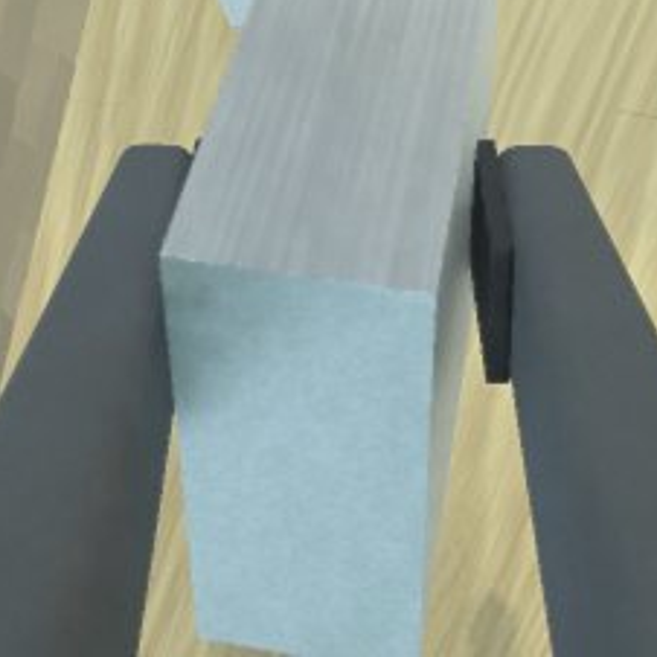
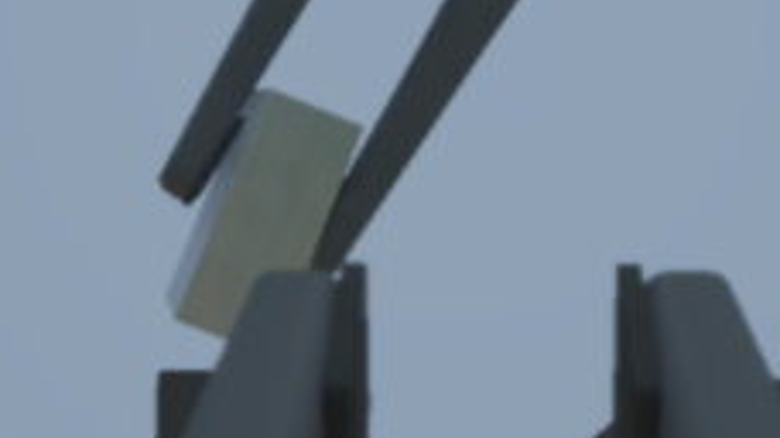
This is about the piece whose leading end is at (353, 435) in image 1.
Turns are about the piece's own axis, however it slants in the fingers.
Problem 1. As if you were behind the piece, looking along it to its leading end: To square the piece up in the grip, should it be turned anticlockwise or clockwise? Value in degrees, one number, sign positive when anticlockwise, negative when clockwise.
10
